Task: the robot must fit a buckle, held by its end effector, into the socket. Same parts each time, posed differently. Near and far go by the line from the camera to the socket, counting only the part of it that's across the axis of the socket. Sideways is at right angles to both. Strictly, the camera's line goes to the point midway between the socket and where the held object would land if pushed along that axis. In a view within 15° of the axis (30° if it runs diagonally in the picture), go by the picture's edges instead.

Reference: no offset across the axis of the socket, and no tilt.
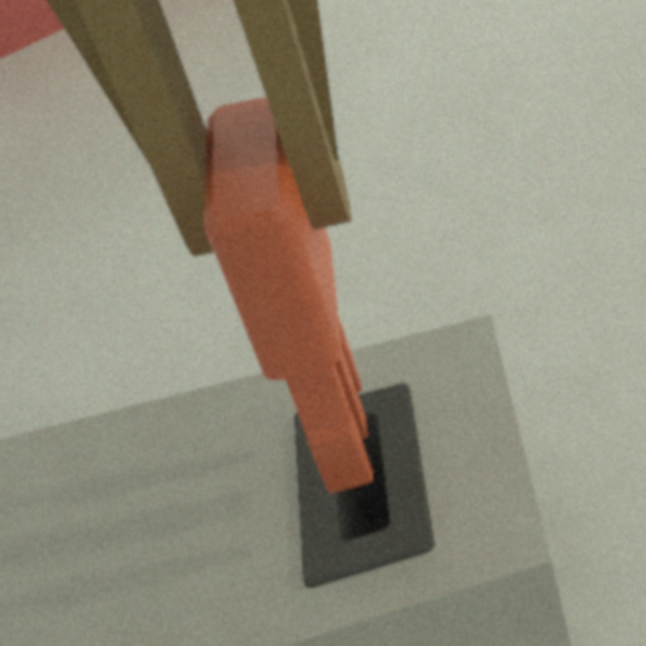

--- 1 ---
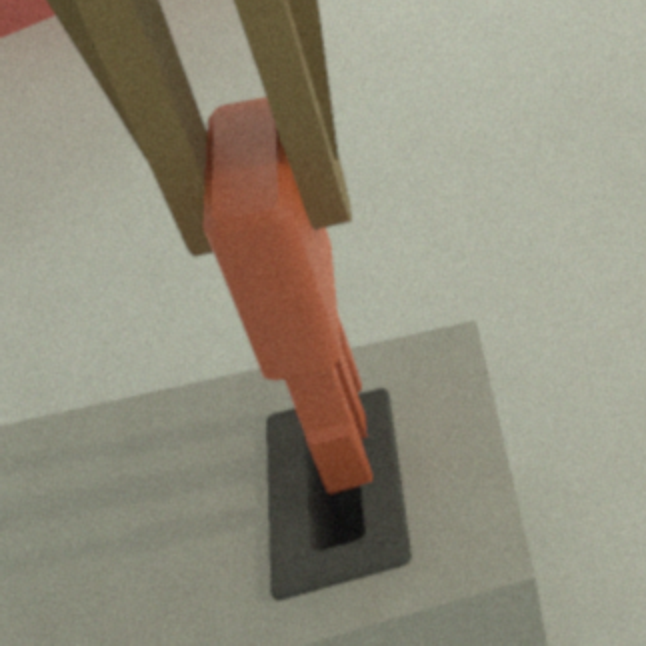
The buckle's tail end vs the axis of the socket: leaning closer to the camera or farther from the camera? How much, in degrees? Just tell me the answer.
0°

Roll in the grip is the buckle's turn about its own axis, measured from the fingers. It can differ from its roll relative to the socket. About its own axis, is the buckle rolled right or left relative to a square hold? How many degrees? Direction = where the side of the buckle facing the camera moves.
0°

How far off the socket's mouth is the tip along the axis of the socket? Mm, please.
2 mm

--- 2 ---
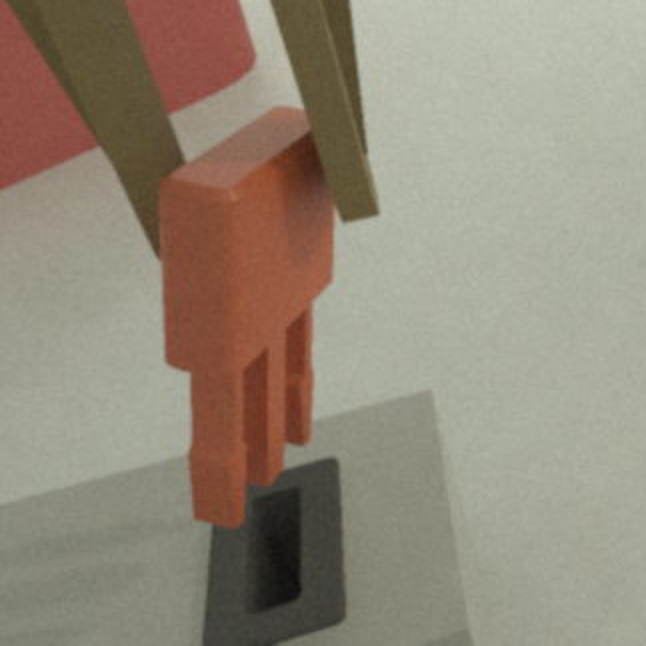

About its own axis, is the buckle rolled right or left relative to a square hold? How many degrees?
left, 27°

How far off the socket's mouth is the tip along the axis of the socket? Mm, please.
9 mm

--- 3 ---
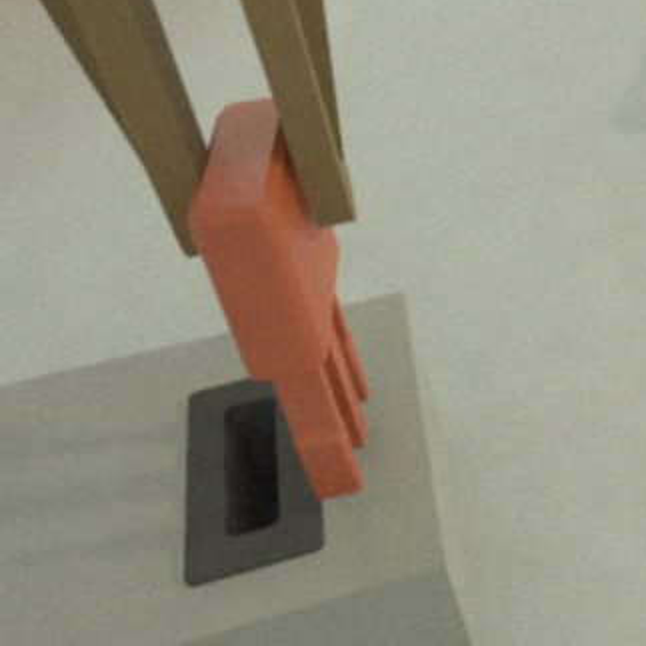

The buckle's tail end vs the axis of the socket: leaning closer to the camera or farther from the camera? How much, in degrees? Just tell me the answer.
farther, 7°

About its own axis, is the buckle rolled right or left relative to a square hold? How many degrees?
left, 7°

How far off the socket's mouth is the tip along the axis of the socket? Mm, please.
1 mm
